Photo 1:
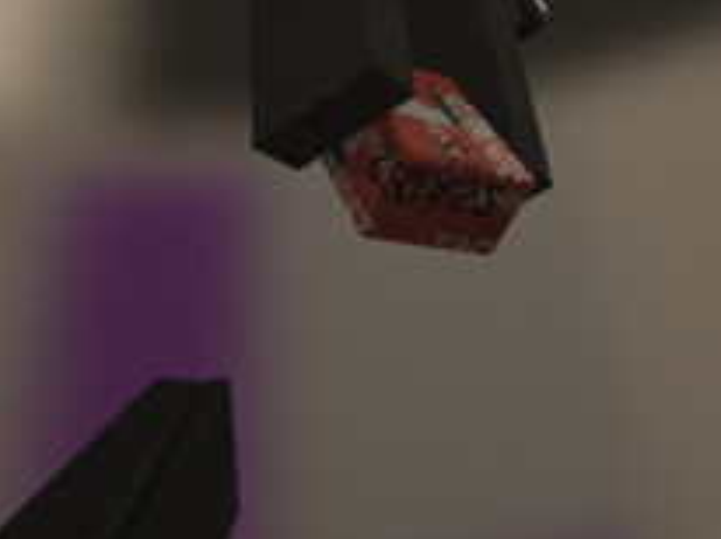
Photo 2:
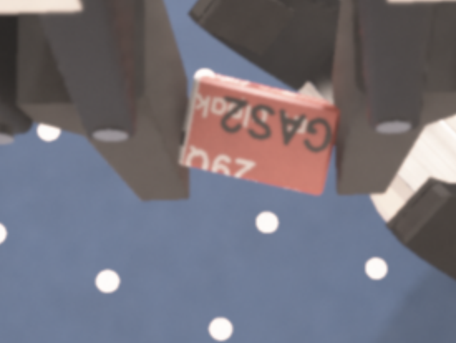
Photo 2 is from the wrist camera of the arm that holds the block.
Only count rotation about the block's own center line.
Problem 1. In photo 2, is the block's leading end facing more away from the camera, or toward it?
Away
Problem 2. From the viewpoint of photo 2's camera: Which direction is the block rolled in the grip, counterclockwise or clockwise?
Clockwise
